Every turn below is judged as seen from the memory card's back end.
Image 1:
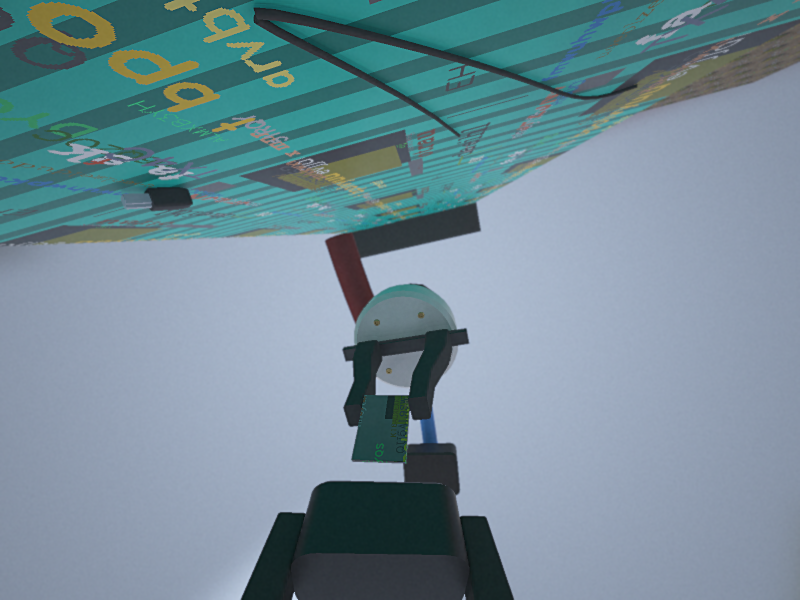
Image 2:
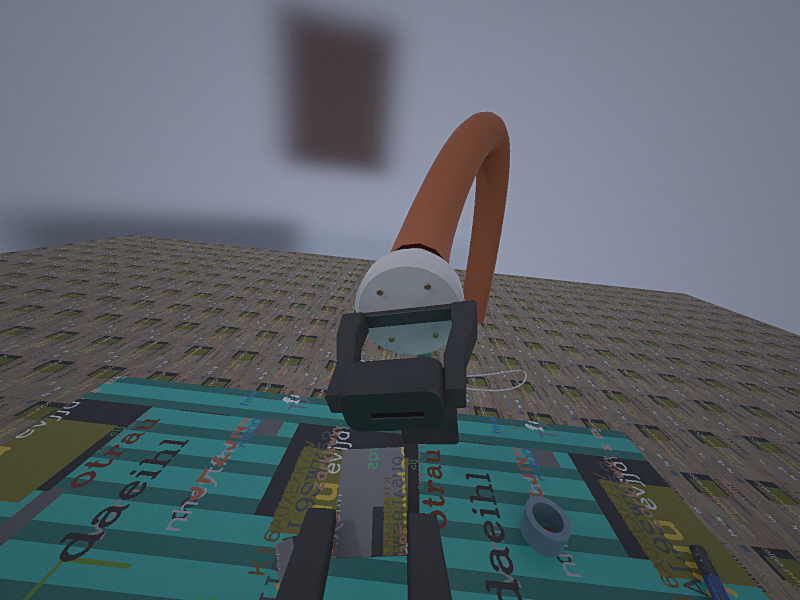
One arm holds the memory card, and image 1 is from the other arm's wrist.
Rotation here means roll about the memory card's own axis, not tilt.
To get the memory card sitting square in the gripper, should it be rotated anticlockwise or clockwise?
Clockwise
